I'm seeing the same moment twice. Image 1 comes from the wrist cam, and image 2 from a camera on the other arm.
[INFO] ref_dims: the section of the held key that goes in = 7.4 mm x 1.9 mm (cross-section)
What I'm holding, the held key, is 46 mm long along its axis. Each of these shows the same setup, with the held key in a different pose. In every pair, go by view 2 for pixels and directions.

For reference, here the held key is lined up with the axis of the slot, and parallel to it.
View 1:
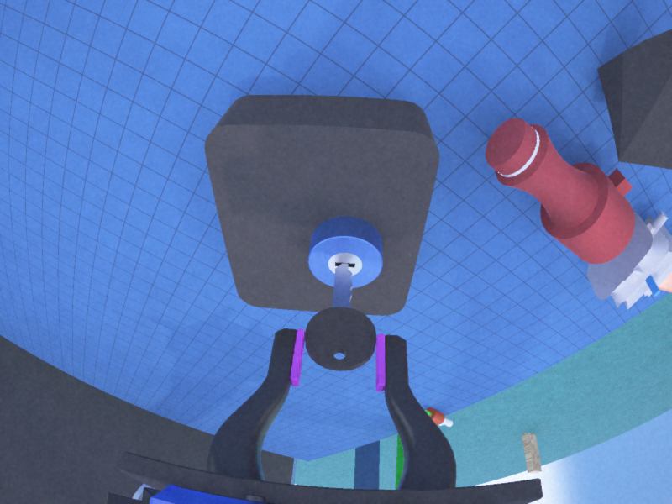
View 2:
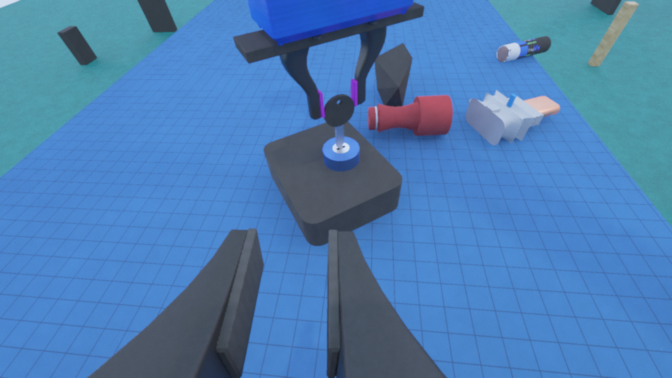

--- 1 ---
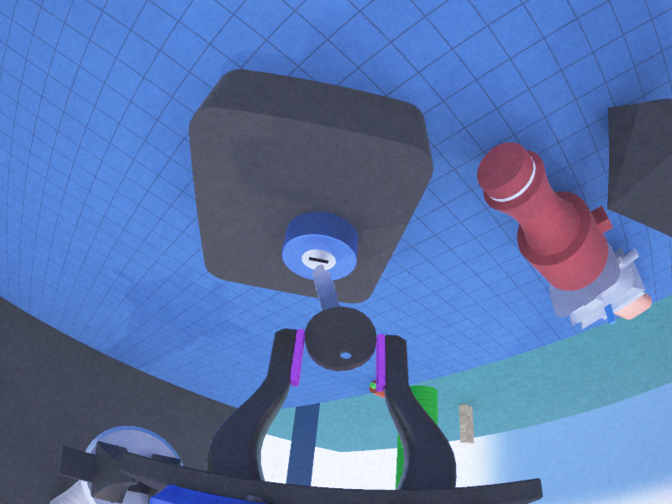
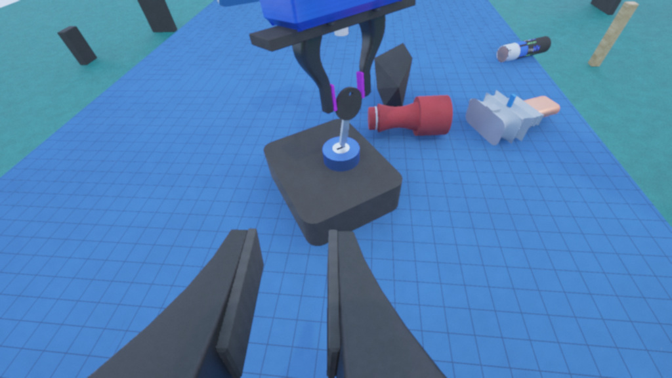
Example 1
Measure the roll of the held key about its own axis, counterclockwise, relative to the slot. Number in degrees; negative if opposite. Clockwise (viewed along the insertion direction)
10

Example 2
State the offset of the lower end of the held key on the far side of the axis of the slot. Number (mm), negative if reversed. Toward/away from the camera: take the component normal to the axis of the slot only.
-0.8

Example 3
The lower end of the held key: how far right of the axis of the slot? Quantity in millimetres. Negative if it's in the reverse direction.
1.7

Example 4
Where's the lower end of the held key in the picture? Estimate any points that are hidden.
(343, 146)

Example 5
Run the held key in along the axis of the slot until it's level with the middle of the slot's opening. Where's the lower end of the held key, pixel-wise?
(343, 148)

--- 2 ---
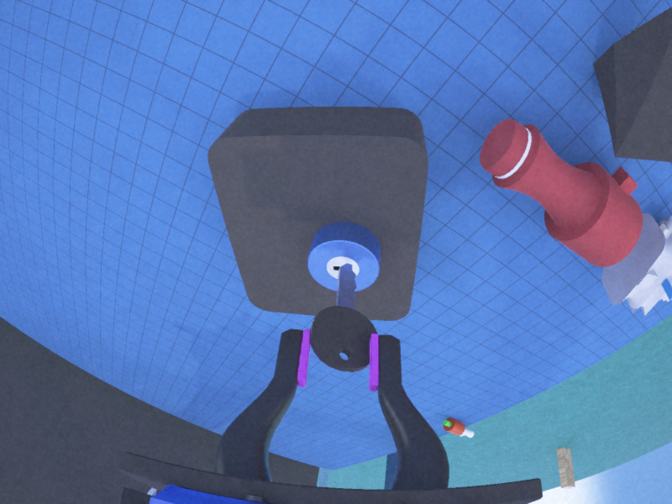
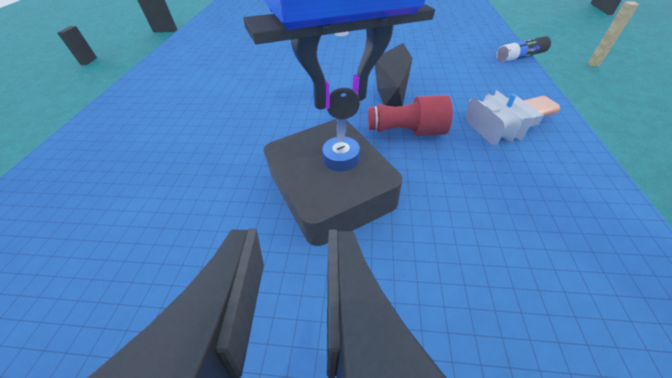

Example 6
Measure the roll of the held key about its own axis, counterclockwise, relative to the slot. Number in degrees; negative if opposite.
-23

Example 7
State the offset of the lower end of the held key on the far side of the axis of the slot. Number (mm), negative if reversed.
5.1

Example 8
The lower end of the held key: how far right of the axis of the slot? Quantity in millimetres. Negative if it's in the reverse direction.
0.5

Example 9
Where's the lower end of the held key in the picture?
(341, 141)

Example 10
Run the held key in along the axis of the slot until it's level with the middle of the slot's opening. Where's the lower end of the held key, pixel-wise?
(341, 143)
